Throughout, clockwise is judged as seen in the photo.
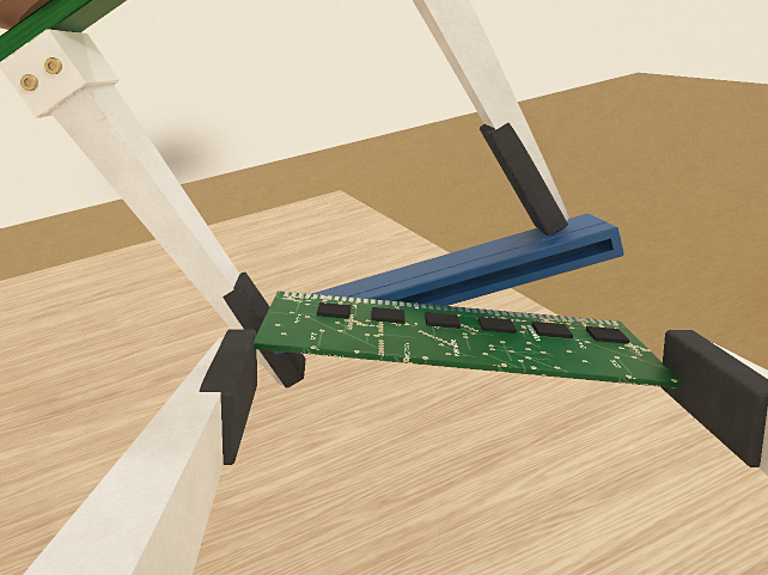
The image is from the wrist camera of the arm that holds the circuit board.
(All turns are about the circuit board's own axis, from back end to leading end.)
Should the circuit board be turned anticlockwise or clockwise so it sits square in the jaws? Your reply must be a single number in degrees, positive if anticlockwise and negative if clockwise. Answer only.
4
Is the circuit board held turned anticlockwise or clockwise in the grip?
clockwise
